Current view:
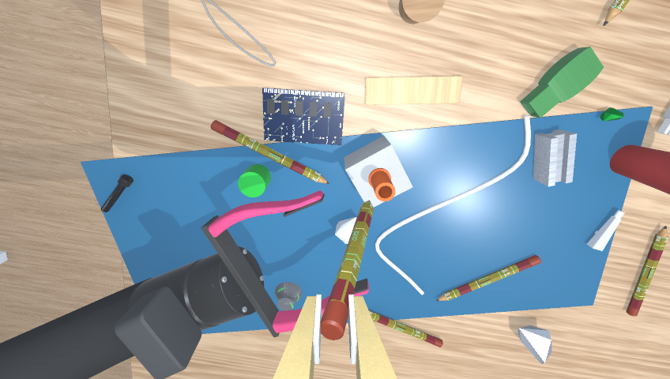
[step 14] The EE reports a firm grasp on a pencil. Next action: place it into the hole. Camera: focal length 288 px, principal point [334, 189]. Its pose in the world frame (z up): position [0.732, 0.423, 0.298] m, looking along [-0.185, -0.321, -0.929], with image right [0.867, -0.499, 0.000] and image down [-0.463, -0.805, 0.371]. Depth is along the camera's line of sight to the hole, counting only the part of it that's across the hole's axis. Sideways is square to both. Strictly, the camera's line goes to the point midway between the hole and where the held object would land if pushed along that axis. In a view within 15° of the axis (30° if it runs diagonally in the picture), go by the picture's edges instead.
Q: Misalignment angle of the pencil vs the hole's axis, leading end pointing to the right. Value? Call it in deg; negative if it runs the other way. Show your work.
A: Leading end at [369, 200]
50 mm back along its center line: [360, 231]
If it were straight, that would be at [377, 231]
The difference has a component of 16.2 px to the left
At about 1.51 px/mm, that's 16.2 / 1.51 = 10.7 mm
Its rear end leans asin(10.7 / 50) = 12° that way, so its leading end points to the right
Final answer: 12

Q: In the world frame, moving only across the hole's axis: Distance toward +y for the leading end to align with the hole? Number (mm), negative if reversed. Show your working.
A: Move to the right ≈ 14.8 mm, along [0.99, -0.16, 0.00]
Move further from the camera ≈ -0.2 mm, along [-0.16, -0.99, 0.00]
y: 14.8 × -0.16 + -0.2 × -0.99 = -2.2 mm
Final answer: -2.2

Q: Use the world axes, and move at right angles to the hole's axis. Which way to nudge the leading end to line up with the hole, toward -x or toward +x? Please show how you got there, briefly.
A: Move to the right ≈ 14.8 mm, along [0.99, -0.16, 0.00]
Move further from the camera ≈ -0.2 mm, along [-0.16, -0.99, 0.00]
x: 14.8 × 0.99 + -0.2 × -0.16 = 14.7 mm
Final answer: +x

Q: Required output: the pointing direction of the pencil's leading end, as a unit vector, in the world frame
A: [0.20, -0.11, -0.97]

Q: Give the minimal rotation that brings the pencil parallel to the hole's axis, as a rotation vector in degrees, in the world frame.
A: [6, 12, 0]

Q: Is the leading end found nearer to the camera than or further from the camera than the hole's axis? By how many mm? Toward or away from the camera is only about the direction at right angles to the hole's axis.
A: further, 0.2 mm

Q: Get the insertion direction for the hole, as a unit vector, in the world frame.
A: [0.00, 0.00, -1.00]

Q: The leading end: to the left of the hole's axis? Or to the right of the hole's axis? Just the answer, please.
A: left

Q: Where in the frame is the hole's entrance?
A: [385, 192]

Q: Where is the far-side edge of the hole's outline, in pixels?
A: [387, 198]

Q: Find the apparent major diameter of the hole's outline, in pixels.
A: 14 px

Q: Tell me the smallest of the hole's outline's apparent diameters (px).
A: 13 px

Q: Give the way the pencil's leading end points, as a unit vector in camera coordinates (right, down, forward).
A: [0.23, -0.37, 0.90]

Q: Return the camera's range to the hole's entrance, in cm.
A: 24.3 cm

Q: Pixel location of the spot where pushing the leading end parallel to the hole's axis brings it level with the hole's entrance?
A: [368, 198]
